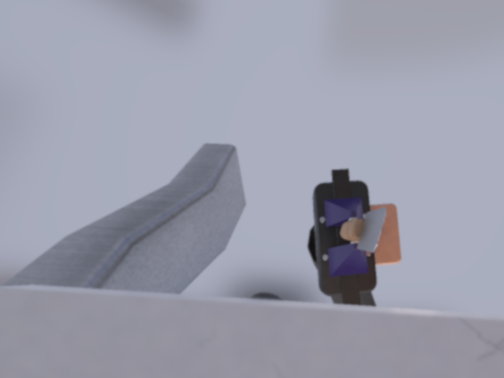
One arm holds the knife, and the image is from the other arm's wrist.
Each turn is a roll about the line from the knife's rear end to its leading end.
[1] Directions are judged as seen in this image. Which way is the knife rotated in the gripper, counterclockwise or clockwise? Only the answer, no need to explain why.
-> clockwise

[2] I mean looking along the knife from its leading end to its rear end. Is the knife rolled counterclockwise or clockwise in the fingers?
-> clockwise

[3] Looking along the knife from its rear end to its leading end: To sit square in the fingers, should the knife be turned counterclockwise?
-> no

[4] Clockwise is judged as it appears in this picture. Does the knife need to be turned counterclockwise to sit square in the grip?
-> yes
